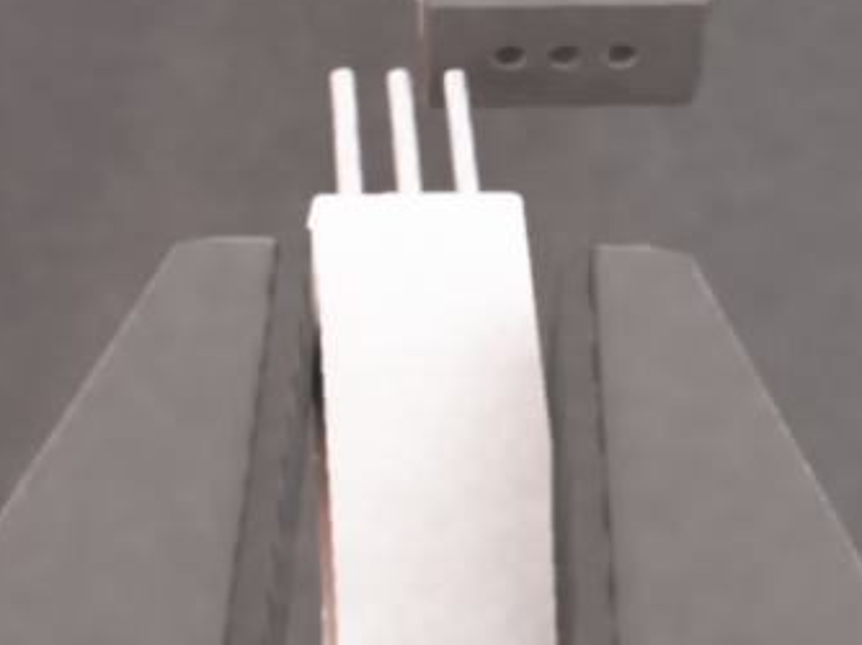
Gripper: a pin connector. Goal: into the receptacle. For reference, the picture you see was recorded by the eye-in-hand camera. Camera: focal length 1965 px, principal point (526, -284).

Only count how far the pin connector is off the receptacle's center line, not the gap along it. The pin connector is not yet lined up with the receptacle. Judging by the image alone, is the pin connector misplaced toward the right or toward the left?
Toward the left

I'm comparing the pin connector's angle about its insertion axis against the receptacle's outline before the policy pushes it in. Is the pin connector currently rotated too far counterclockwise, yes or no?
No.

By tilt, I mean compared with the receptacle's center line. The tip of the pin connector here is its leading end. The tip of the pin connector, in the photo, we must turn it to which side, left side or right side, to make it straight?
right

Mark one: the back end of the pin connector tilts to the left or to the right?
right

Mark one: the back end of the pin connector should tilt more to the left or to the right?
left

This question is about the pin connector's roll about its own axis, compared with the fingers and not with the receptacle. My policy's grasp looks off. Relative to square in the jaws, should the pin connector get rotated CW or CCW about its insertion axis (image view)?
CCW

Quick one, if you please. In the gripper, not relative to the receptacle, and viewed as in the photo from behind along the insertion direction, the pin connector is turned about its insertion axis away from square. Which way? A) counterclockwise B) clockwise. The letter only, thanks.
B

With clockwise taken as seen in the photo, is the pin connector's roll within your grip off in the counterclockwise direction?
No

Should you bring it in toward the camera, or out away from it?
Out away from it

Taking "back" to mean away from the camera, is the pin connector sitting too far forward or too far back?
too far forward

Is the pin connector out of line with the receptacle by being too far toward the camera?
Yes

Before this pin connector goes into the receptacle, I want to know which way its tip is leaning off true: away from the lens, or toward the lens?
Toward the lens
